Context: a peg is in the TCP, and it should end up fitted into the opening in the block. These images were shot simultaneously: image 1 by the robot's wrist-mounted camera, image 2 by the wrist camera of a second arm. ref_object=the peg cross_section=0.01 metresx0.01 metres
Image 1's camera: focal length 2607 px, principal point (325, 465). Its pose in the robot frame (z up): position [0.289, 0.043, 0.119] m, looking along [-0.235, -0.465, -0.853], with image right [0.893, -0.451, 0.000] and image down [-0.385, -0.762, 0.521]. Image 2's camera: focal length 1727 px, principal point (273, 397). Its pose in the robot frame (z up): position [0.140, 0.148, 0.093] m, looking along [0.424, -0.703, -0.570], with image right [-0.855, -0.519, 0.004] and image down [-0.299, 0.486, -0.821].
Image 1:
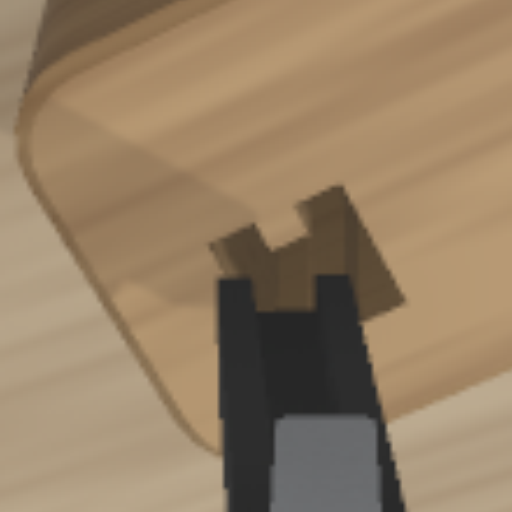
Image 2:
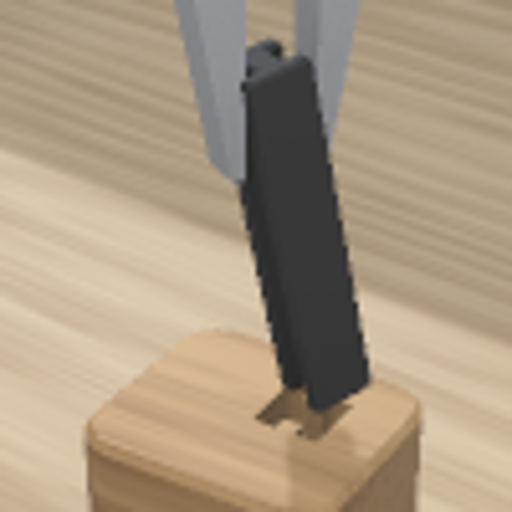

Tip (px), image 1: (283, 337)
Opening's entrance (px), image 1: (307, 274)
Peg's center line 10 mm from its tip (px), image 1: (289, 381)
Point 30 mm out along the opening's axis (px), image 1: (305, 480)
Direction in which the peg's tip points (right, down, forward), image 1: [-0.06, -0.36, 0.93]
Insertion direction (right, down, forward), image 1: [0.00, -0.52, 0.85]
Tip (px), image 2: (327, 387)
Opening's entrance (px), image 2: (303, 411)
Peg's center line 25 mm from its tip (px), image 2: (299, 249)
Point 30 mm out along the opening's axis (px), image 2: (306, 240)
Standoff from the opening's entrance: 4 mm
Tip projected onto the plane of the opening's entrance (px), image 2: (326, 411)
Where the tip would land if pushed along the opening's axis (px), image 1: (284, 310)
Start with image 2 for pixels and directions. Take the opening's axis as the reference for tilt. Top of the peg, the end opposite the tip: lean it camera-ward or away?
Away
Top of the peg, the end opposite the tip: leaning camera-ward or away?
Camera-ward
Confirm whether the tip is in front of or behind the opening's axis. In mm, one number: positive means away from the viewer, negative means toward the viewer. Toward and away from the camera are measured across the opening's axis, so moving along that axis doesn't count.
0
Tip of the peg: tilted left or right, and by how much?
Right by 11°
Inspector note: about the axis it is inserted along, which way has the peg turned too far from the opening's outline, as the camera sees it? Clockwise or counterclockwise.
clockwise
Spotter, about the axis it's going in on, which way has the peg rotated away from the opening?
Clockwise
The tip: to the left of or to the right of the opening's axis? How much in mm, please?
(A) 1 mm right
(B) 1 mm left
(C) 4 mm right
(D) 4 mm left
C
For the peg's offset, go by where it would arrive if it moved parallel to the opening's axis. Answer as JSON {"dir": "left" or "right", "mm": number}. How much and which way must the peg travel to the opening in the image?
{"dir": "left", "mm": 4}
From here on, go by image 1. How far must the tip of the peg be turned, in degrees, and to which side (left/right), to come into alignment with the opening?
3 degrees, right
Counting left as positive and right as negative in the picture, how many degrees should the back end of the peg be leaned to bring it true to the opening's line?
3°
